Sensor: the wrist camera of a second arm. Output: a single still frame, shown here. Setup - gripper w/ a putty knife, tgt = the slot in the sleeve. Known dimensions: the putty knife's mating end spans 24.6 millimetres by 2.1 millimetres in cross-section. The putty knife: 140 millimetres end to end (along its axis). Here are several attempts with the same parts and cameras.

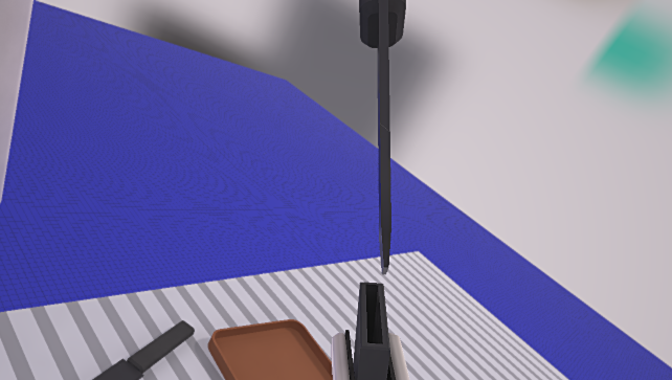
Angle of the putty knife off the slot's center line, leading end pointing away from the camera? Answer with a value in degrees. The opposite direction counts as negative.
-33

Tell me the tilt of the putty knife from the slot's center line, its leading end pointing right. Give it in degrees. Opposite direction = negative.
7

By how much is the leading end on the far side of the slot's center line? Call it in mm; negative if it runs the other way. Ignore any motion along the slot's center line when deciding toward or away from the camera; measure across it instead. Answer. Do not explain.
-2

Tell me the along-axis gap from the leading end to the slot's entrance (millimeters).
13 mm

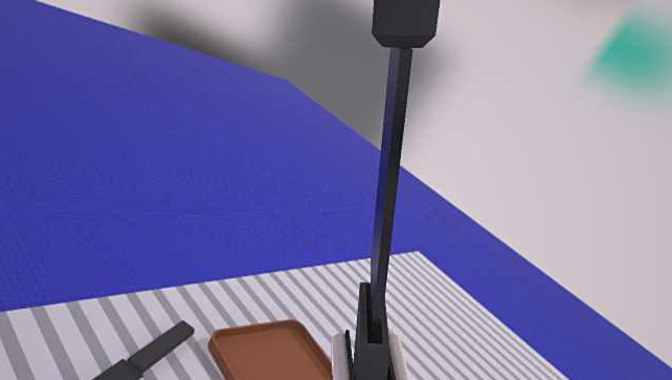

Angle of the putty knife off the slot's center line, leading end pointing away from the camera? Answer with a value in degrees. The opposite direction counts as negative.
0

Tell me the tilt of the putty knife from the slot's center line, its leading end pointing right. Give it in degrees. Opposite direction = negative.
0

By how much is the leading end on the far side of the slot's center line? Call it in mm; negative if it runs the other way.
0

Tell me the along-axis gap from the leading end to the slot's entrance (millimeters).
0 mm

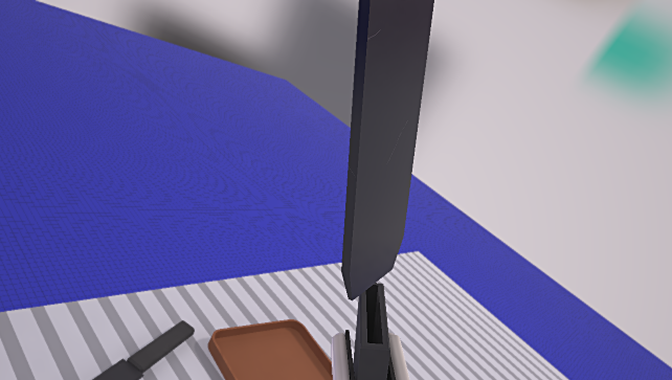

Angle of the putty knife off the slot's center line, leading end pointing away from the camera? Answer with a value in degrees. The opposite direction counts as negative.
0

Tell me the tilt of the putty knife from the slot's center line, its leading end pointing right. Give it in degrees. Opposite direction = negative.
0

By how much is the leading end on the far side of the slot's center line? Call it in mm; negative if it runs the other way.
-2

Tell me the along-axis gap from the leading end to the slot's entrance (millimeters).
9 mm

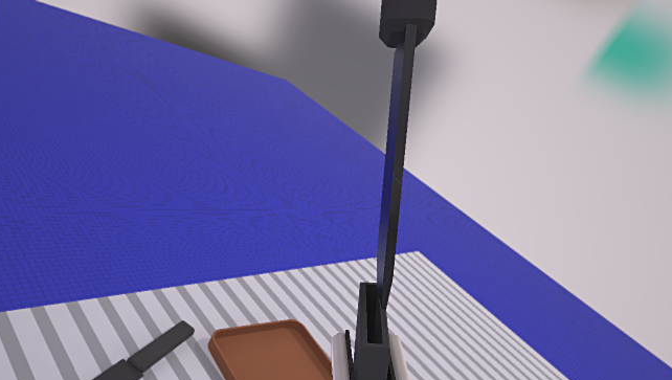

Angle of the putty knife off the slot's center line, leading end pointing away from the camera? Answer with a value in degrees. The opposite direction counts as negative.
-15

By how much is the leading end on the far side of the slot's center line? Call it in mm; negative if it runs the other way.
2

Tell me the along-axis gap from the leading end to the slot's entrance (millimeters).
3 mm

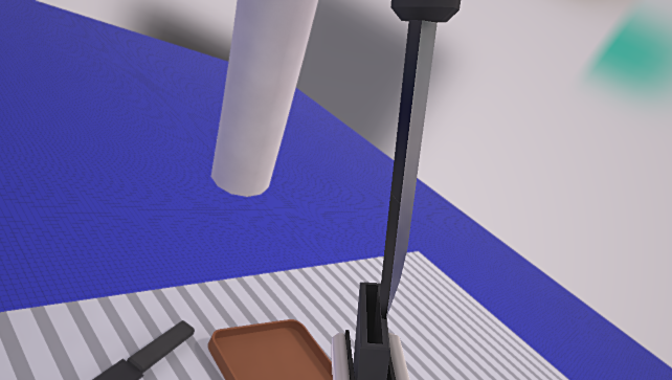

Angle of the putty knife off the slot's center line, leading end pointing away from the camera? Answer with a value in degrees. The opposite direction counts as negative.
0

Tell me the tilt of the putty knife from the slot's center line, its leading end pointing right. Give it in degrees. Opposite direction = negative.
0

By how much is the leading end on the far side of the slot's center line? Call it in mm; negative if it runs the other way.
0

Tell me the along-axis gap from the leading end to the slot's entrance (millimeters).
4 mm

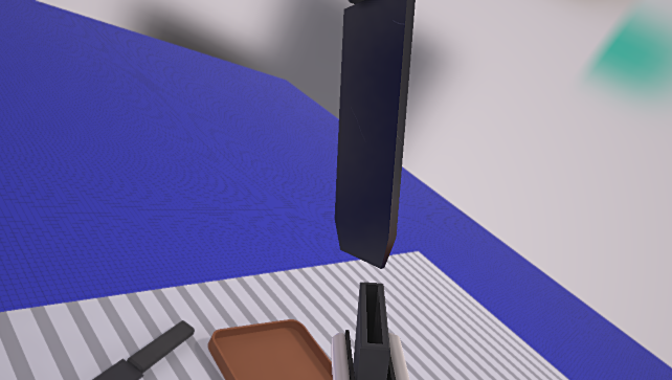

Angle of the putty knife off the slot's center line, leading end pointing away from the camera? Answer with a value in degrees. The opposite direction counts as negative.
-12

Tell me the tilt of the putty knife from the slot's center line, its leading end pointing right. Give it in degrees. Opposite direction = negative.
1

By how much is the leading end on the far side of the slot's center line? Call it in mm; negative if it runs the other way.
7

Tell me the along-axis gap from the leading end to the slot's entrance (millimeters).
11 mm

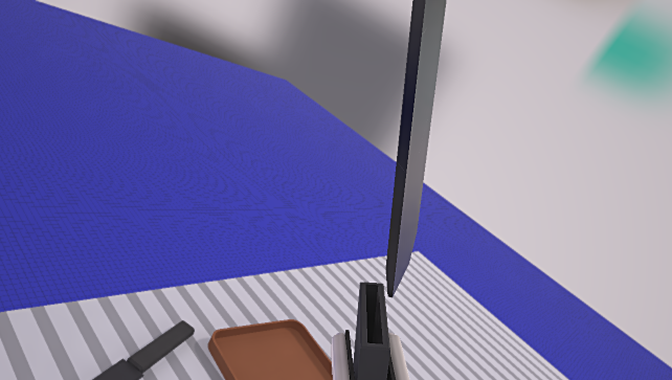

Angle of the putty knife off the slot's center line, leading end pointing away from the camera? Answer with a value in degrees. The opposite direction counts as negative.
-2

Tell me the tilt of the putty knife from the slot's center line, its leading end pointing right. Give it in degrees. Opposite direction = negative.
0

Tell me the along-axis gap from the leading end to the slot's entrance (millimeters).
10 mm

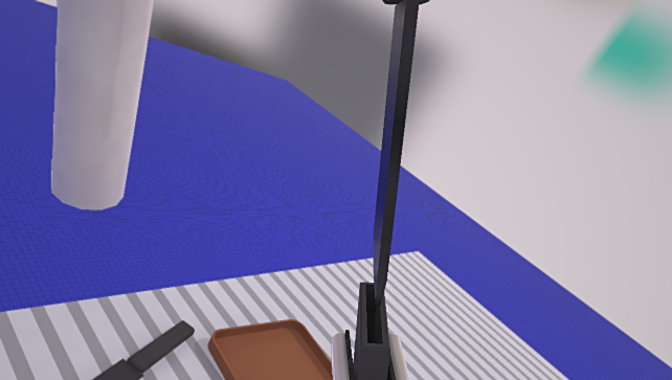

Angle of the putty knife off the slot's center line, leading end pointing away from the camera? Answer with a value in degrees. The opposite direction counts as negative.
0

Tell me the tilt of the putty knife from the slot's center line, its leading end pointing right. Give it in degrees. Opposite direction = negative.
0

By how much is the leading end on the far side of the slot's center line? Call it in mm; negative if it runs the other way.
0

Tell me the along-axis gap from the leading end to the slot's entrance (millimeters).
7 mm
